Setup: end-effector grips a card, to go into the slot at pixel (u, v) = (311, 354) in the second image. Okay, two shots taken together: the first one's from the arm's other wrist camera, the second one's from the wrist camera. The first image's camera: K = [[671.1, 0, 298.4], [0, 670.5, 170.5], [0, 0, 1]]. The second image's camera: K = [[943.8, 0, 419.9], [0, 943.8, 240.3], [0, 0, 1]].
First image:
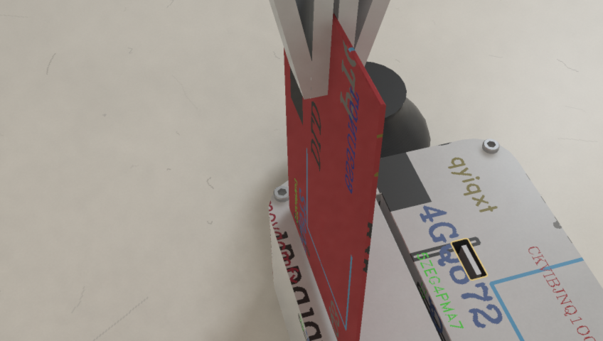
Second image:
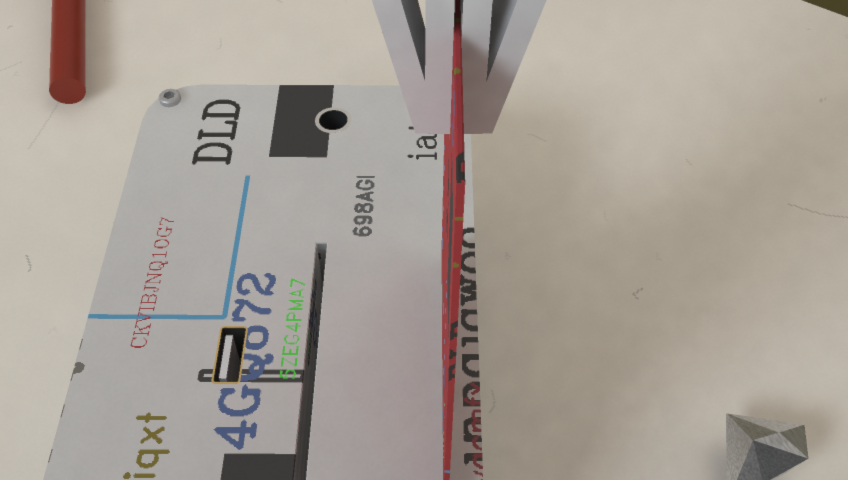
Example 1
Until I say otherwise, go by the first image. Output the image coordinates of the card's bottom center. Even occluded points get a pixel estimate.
(318,285)
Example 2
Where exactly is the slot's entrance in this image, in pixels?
(414,272)
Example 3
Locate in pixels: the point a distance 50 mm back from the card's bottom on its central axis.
(321,151)
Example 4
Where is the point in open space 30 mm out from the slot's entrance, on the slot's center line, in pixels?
(431,204)
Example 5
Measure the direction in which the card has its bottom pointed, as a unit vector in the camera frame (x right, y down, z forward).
[0.01, 0.67, 0.74]
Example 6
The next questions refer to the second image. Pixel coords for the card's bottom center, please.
(444,365)
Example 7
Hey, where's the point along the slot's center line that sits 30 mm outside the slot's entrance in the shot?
(295,260)
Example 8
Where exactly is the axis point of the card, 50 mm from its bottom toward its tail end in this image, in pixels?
(450,199)
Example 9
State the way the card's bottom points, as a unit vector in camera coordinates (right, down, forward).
[0.00, 0.60, 0.80]
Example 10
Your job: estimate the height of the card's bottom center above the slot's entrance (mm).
1 mm
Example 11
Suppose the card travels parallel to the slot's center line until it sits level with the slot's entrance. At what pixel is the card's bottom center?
(444,368)
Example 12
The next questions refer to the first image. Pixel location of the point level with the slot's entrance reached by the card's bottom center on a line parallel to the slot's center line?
(318,287)
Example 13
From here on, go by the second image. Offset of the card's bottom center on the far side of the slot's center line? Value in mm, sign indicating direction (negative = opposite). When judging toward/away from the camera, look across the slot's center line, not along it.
-5
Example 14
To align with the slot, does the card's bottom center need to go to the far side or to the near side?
Far side
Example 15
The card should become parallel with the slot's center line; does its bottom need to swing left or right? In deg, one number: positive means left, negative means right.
0.4
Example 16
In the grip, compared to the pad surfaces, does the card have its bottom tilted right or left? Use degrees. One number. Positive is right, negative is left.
0.2
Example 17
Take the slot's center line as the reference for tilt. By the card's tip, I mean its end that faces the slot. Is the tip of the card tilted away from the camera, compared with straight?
Yes
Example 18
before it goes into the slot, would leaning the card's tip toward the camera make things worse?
no
